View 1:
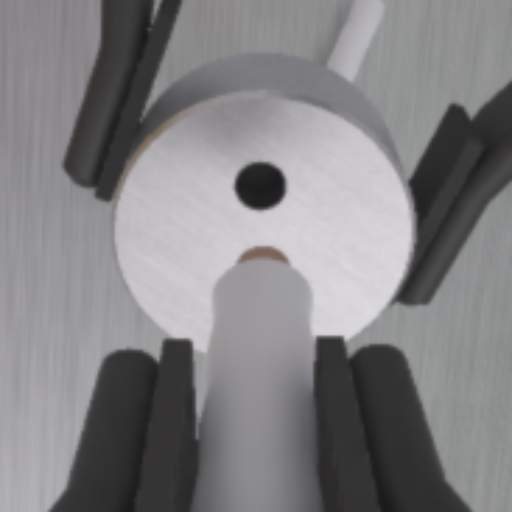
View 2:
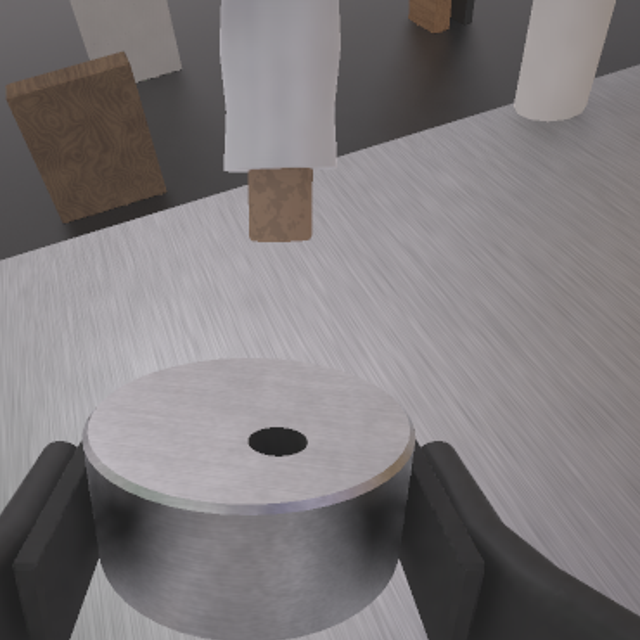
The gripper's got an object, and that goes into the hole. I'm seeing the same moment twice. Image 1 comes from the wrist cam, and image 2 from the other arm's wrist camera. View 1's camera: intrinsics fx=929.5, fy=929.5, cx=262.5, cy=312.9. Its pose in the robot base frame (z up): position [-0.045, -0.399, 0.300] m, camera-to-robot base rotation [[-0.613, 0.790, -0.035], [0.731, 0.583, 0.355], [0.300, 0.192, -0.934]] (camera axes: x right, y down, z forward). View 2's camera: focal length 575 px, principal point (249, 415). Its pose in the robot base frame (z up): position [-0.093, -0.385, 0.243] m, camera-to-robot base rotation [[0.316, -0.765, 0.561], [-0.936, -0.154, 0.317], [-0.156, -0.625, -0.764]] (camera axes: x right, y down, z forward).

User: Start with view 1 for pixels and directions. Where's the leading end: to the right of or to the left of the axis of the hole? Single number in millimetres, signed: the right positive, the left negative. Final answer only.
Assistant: 0.2
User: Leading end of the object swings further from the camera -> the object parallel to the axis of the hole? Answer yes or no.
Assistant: yes
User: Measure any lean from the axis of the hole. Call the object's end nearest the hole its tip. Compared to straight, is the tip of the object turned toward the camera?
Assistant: Yes
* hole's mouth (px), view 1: (260, 186)
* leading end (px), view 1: (263, 267)
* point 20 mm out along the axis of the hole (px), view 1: (260, 266)
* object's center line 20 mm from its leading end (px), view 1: (260, 403)
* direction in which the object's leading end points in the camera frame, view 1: [0.01, -0.59, 0.80]
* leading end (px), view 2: (280, 239)
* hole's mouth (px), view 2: (277, 441)
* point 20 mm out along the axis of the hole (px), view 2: (282, 245)
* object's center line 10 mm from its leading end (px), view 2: (280, 113)
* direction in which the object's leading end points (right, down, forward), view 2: [0.02, 0.93, 0.36]
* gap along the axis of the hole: 20.5 mm
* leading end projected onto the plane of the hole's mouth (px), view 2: (276, 442)
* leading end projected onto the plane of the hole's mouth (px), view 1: (262, 185)
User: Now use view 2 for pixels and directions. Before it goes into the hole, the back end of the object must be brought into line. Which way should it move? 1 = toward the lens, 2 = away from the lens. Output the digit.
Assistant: 1
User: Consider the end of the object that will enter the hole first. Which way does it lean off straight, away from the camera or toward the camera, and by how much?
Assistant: Toward the camera, 5°
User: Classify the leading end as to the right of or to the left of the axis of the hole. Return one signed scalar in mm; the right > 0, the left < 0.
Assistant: -0.1
